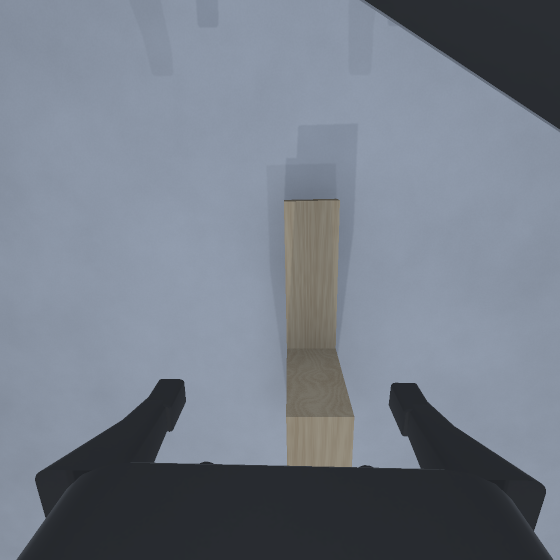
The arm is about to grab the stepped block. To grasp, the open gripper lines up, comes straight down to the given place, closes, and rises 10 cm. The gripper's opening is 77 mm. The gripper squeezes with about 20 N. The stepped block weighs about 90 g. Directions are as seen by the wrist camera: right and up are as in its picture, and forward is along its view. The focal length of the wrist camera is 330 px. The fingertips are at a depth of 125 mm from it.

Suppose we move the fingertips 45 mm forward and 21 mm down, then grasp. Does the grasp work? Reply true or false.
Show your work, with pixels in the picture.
Open fingertips: (210, 403) and (361, 406)
Their height above the table: 51 mm
Way in: clear.
The fingers overlap it by 22 mm from their tips.
Width at the pads: 34 mm
Once gripped, the pads press on it about 5° from head-on.
Weight: about 90 g
Center of mass: (313, 379), 1 mm horizontally from the middle of where it's gripped
The pads can hold that.
Answer: true

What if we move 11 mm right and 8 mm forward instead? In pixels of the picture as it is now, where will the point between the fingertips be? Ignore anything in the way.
(313, 385)

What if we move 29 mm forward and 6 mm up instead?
(285, 358)

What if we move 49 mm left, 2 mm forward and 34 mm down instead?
(159, 480)

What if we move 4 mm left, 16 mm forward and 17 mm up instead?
(277, 339)

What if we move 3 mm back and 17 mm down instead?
(286, 441)

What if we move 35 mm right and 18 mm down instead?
(380, 439)

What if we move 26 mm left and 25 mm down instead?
(218, 459)

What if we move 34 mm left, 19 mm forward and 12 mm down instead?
(207, 405)
